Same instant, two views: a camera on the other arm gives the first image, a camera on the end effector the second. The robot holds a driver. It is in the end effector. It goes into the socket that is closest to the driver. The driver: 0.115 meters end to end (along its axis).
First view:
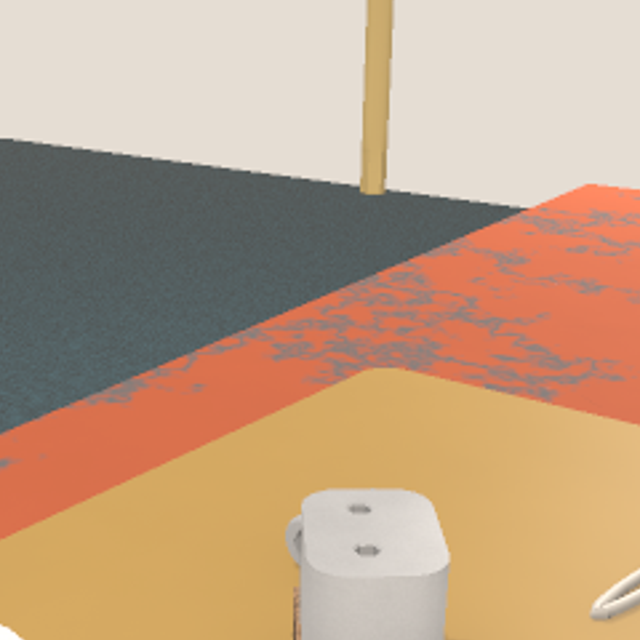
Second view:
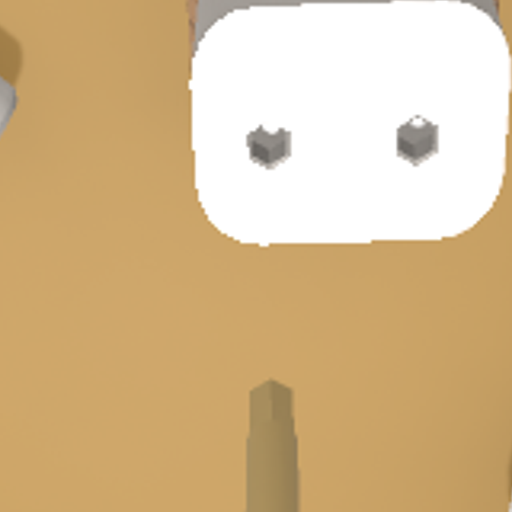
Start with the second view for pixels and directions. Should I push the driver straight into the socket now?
Yes. It's lined up and straight, so push it straight in.
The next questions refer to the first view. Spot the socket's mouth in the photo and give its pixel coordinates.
(359, 507)
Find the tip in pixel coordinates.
(372, 193)
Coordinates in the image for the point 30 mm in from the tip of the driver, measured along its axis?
(378, 53)
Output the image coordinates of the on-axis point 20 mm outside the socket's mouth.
(362, 434)
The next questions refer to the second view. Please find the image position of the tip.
(271, 400)
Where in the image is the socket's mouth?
(269, 145)
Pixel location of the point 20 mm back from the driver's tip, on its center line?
(272, 489)
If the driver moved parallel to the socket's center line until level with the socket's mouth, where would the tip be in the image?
(269, 145)
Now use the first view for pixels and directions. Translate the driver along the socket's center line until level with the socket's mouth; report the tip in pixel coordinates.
(359, 507)
